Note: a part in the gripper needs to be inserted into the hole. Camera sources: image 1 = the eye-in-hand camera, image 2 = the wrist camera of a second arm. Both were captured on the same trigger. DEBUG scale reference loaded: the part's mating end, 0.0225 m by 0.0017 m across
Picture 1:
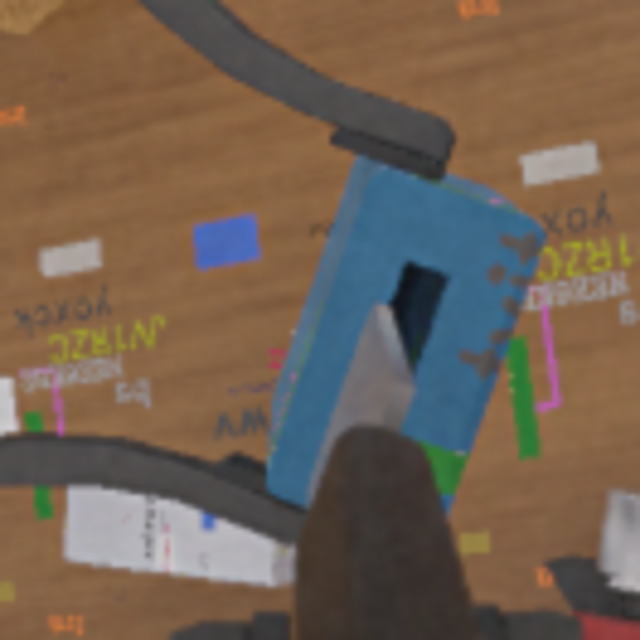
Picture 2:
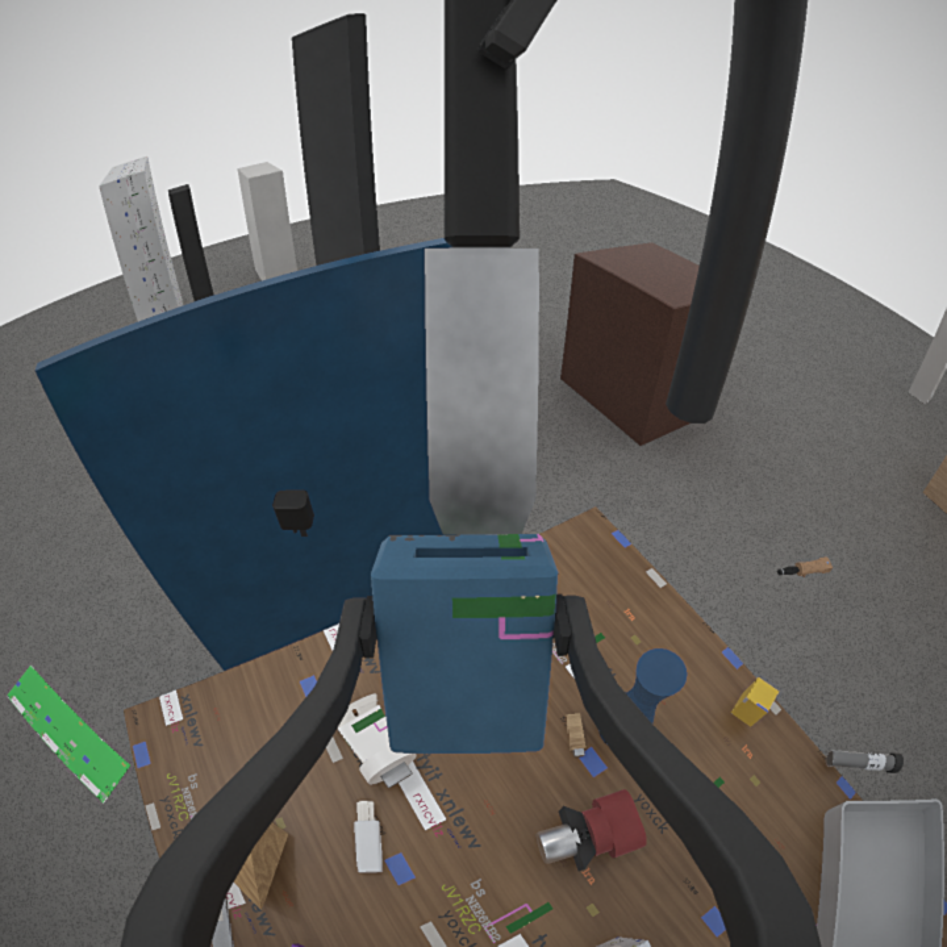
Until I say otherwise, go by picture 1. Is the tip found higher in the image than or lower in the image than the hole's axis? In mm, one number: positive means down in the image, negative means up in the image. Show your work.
Tip at (346, 387), hole at (391, 373)
Gap along the axis ≈ 6.6 mm
Pushed straight in, it lands at (345, 377)
Its miss has a component of 4.5 px down in the image
Scale that way ≈ 8.35 px/mm
Offset = 4.5 / 8.35 = 0.5 mm
=> +0.5
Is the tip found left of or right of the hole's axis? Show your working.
Tip at (346, 387), hole at (391, 373)
Gap along the axis ≈ 6.6 mm
Pushed straight in, it lands at (345, 377)
Its miss has a component of 46.0 px left
Scale that way ≈ 8.48 px/mm
Offset = 46.0 / 8.48 = 5.4 mm
=> Left
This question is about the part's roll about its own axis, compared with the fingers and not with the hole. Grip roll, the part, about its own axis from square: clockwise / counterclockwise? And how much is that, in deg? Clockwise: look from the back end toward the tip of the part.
21° clockwise
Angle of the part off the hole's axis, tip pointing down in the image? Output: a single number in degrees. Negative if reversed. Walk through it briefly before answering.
Tip at (346, 387)
50 mm back along its center line: (358, 482)
If it were straight, that would be at (358, 482)
The difference has a component of 0.0 px up in the image
At about 10.85 px/mm, that's 0.0 / 10.85 = 0.0 mm
Its back end leans asin(0.0 / 50) = 0° that way
=> 0
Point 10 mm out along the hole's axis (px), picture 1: (395, 387)
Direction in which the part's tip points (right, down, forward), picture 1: [-0.04, -0.05, 1.00]
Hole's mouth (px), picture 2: (471, 551)
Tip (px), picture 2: (482, 533)
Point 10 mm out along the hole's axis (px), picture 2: (471, 511)
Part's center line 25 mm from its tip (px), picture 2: (482, 420)
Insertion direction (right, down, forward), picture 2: [0.01, 0.96, 0.28]
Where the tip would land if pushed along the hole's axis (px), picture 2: (482, 560)
